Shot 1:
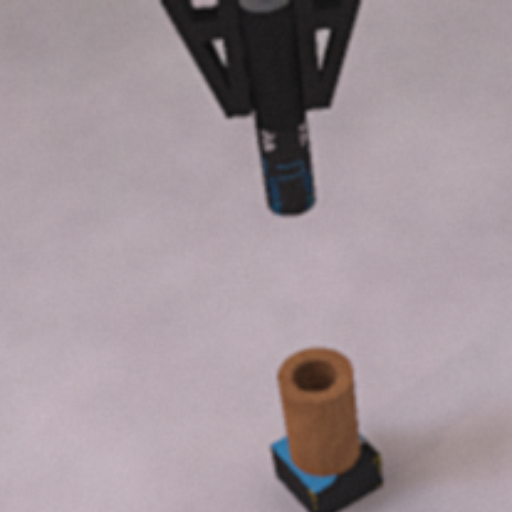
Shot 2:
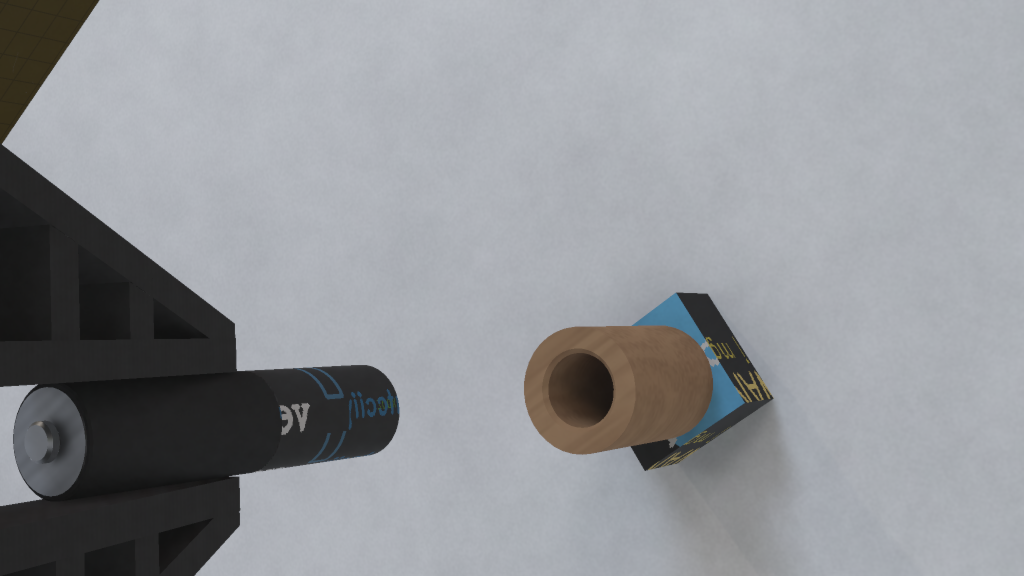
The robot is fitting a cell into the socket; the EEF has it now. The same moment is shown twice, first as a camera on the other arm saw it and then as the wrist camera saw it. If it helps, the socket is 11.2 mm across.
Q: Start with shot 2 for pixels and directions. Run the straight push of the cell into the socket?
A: Yes. It's lined up and straight, so slide it straight in.
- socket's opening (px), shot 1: [315, 374]
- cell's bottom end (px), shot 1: [291, 202]
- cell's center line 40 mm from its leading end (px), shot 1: [267, 19]
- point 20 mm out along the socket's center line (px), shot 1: [307, 312]
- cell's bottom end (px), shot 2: [365, 410]
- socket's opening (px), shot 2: [578, 390]
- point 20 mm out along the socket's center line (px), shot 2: [506, 397]
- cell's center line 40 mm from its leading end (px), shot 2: [85, 437]
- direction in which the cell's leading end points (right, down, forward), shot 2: [0.53, 0.02, 0.85]
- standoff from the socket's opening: 51 mm
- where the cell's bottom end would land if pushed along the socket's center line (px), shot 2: [578, 388]
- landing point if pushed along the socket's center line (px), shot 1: [314, 374]
